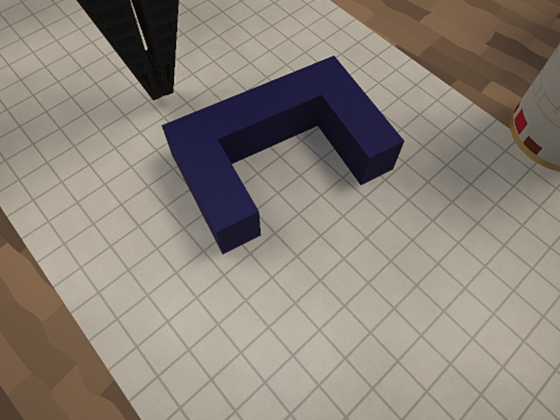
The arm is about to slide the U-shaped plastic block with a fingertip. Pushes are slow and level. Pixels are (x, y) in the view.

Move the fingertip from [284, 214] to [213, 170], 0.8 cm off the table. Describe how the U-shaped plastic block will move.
It slides, and turns clockwise by about 25° (seen from above).
